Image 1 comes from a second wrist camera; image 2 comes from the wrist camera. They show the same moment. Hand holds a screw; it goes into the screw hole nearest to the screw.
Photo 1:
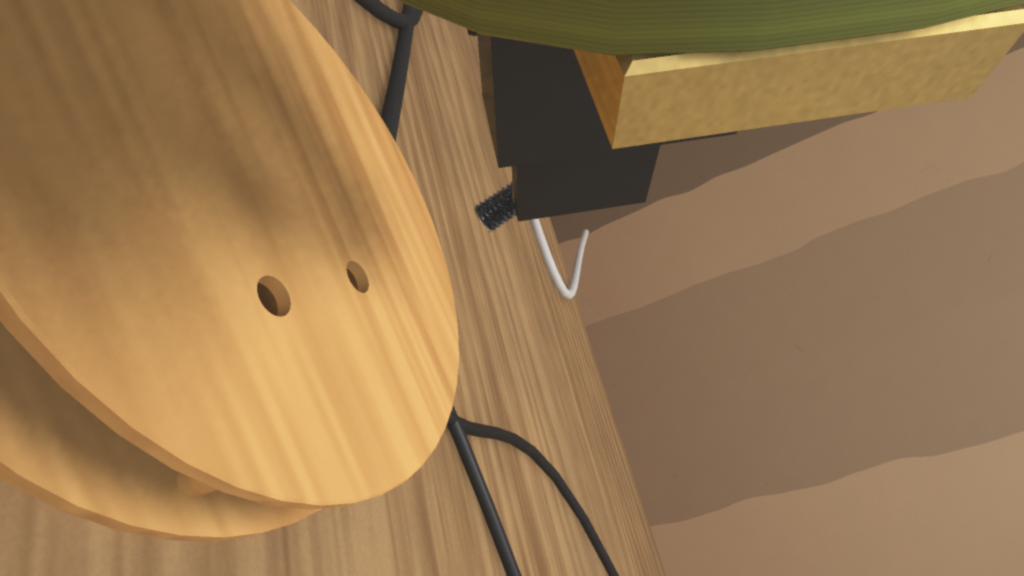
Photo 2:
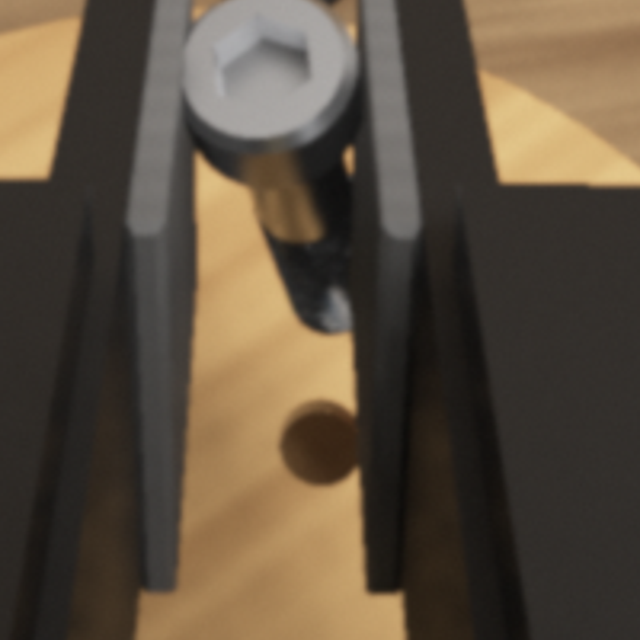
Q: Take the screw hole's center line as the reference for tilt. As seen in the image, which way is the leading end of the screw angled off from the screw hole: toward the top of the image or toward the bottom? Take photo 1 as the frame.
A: bottom
